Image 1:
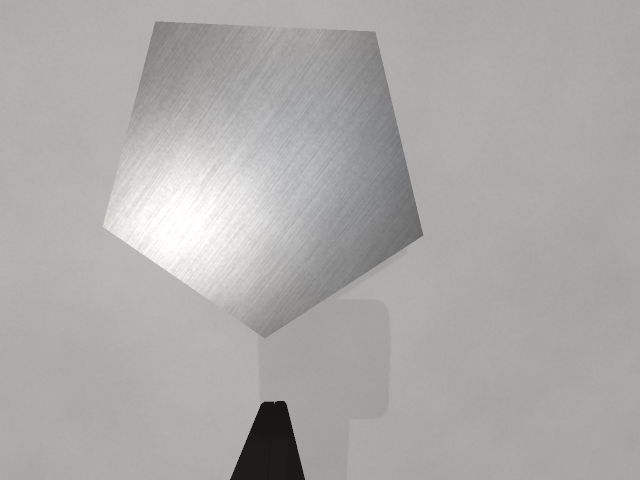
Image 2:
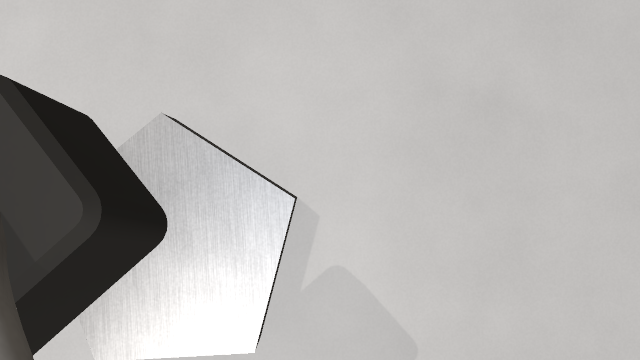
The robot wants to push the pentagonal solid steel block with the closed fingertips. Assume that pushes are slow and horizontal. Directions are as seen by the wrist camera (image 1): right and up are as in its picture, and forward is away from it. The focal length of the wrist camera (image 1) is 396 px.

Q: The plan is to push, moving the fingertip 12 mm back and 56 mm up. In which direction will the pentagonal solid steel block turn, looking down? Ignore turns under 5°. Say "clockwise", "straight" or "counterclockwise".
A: straight

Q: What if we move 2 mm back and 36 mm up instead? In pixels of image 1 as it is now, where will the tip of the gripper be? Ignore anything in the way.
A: (273, 275)

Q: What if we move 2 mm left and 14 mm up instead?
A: (268, 354)
